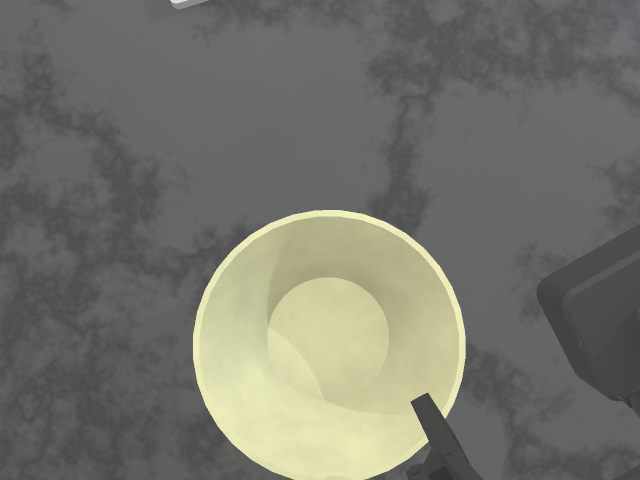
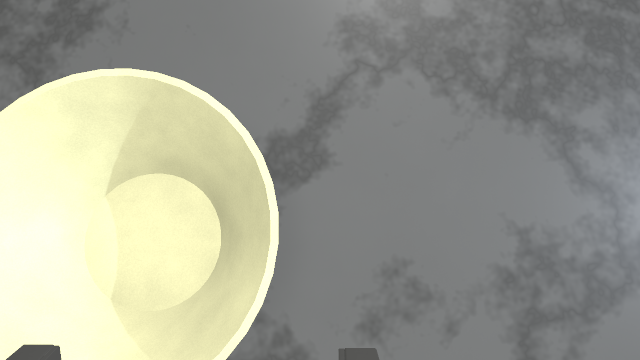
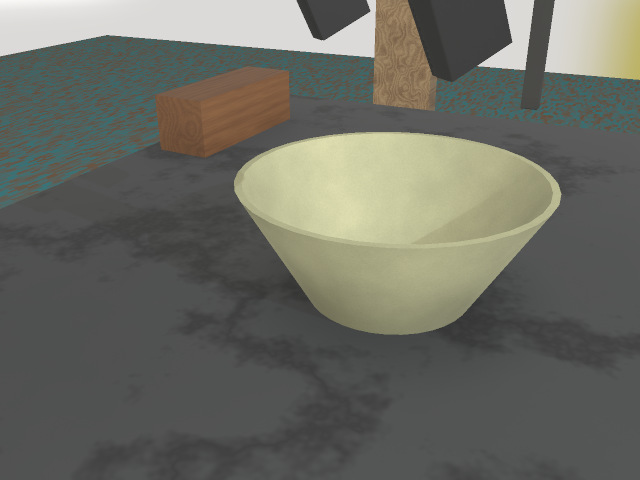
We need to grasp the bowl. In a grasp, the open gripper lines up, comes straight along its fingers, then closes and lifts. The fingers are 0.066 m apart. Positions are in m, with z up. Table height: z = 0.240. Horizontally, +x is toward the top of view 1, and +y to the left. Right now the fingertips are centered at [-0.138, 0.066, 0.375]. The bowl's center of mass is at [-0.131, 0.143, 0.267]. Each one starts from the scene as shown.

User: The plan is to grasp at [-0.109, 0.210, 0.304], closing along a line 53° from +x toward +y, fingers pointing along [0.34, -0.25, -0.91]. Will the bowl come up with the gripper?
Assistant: No

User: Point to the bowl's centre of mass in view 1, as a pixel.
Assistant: [328, 341]

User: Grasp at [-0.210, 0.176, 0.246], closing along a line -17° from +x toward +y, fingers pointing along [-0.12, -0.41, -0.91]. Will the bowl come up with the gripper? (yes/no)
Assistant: no

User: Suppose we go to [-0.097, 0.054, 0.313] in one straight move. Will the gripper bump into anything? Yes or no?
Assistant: No

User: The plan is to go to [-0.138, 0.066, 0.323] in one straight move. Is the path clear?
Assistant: Yes.
